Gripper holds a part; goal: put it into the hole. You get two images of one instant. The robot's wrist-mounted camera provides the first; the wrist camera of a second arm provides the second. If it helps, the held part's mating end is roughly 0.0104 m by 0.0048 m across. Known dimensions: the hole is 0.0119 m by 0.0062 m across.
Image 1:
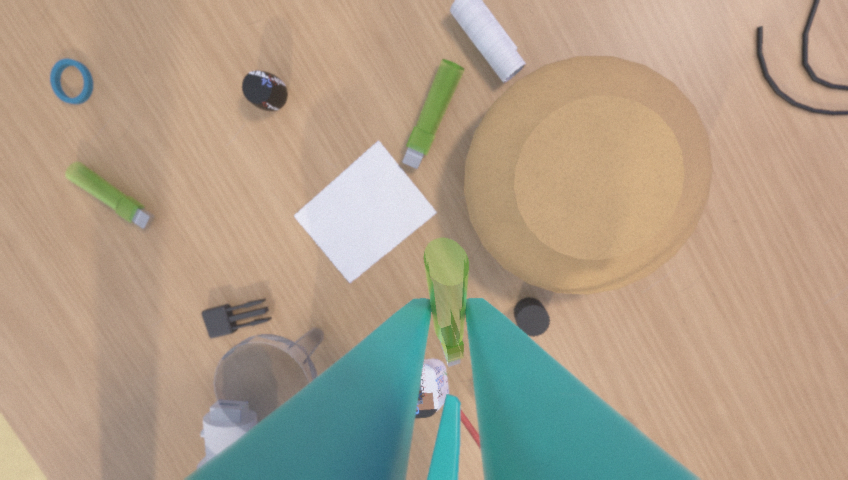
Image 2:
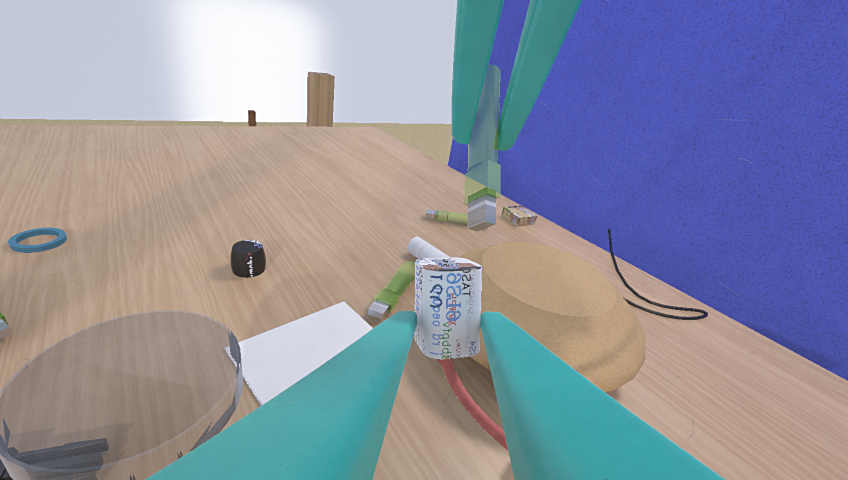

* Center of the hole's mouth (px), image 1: (414, 388)
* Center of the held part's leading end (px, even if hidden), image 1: (449, 352)
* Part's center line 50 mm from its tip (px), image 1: (447, 289)
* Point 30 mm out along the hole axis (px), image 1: (393, 401)
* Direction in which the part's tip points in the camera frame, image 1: [0.08, 0.59, 0.80]
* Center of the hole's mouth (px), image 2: (445, 262)
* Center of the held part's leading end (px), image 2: (481, 226)
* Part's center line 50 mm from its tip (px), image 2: (483, 108)
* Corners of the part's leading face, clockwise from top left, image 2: (467, 228), (484, 221), (495, 224), (477, 231)
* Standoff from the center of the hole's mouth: 9.9 mm
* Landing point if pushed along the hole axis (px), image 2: (480, 254)
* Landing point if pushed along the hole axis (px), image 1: (453, 351)

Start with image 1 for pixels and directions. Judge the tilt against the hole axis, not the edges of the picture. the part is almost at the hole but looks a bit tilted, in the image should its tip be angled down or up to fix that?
its tip should be angled up.

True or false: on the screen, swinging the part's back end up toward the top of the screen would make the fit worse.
True

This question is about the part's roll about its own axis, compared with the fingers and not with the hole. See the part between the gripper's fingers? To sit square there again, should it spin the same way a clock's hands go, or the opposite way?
It should spin the same way as a clock's hands, by 18°.

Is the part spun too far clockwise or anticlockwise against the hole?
anticlockwise

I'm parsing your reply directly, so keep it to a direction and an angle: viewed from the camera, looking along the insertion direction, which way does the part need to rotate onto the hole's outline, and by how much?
clockwise 14°

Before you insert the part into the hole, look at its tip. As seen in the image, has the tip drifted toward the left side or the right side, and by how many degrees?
The left side, 7 degrees

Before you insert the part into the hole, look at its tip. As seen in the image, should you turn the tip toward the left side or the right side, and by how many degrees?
The right side, 7 degrees

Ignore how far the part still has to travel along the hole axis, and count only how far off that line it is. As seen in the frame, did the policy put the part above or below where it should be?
Above

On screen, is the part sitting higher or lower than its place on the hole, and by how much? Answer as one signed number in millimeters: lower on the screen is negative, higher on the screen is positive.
+15.1 mm

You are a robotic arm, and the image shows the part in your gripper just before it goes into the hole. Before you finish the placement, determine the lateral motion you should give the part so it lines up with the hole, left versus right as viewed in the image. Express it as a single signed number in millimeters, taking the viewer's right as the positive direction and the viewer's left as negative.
-16.6 mm

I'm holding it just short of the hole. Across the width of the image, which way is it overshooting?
To the right.
